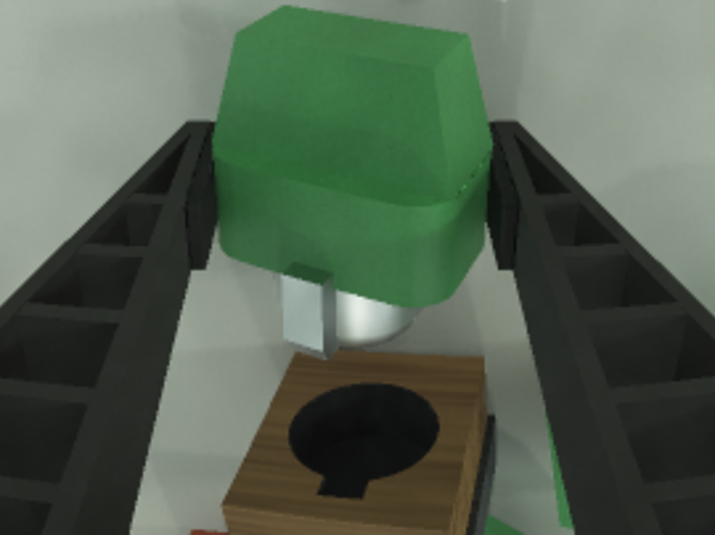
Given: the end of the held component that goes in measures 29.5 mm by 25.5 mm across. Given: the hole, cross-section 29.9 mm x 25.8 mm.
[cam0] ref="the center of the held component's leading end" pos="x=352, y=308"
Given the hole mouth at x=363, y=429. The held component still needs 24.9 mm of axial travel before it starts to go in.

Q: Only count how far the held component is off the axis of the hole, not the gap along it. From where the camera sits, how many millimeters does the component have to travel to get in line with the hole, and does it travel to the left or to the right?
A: 0.7 mm, to the left
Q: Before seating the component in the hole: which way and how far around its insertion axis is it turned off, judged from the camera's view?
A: clockwise 12°
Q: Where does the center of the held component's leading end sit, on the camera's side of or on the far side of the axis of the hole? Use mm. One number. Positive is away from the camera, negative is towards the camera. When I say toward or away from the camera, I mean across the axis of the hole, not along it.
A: 3.3
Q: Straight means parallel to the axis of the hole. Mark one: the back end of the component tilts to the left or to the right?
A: right
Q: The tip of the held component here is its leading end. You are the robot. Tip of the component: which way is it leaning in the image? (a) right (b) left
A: b
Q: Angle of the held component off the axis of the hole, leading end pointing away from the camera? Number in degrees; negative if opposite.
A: 2
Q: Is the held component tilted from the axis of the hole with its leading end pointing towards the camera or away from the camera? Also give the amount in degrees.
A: 2 degrees away
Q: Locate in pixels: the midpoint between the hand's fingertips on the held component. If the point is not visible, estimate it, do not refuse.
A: x=352, y=151
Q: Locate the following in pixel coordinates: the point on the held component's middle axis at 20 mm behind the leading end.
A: x=352, y=208
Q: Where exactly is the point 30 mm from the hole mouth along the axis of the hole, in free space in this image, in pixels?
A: x=346, y=295
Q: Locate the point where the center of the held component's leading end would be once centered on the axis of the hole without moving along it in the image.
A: x=349, y=320
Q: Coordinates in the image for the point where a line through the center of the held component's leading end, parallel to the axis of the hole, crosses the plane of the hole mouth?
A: x=365, y=417
